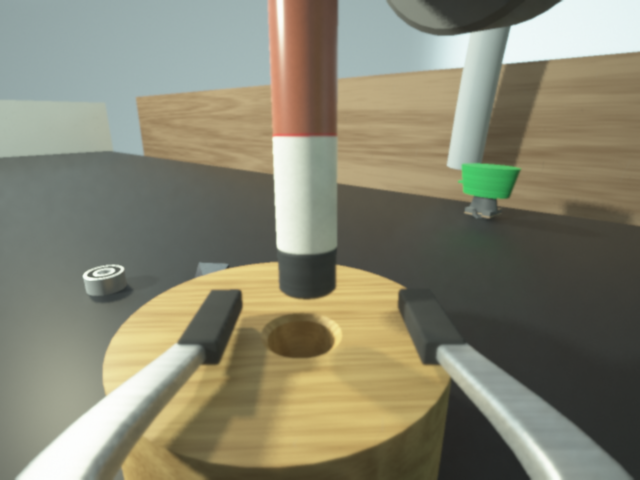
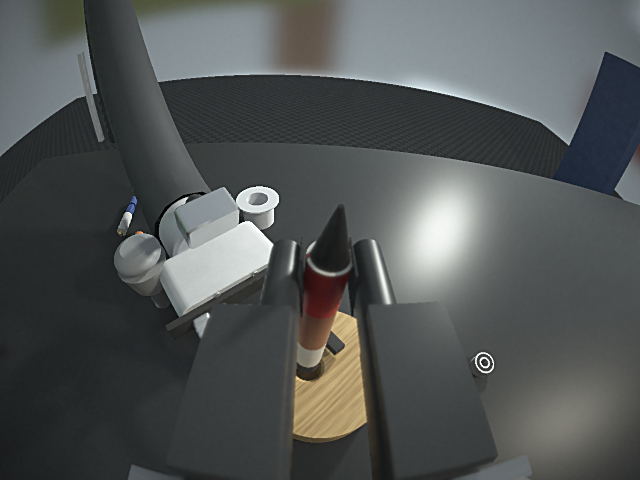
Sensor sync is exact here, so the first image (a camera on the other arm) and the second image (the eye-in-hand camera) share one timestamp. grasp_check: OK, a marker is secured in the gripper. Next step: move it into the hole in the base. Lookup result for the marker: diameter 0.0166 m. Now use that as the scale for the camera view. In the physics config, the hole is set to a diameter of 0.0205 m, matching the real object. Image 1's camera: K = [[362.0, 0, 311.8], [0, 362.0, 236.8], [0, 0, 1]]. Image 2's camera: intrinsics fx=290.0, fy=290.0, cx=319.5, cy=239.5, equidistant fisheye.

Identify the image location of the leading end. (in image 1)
(307, 289)
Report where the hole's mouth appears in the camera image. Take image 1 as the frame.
(301, 333)
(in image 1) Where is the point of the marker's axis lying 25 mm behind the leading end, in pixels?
(306, 203)
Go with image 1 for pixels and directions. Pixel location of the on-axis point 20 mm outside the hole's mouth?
(300, 272)
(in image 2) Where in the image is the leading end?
(306, 361)
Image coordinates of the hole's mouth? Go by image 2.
(307, 366)
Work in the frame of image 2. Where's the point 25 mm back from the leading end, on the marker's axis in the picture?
(309, 348)
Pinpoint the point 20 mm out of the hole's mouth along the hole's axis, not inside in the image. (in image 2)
(308, 356)
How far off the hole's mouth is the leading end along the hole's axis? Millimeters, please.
14.5 mm
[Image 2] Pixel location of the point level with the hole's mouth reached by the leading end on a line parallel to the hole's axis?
(305, 368)
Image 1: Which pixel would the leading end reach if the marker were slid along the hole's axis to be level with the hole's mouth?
(308, 332)
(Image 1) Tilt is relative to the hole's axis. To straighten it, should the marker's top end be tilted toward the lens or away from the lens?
Toward the lens, 3 degrees.
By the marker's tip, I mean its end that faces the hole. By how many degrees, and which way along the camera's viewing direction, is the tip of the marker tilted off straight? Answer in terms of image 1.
3° toward the camera
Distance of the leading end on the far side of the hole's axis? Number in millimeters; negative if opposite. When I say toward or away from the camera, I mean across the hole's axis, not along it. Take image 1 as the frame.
0.3
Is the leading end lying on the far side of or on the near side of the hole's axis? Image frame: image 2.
near side
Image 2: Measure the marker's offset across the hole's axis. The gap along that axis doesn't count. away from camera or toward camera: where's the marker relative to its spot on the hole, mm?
toward camera, 1.8 mm
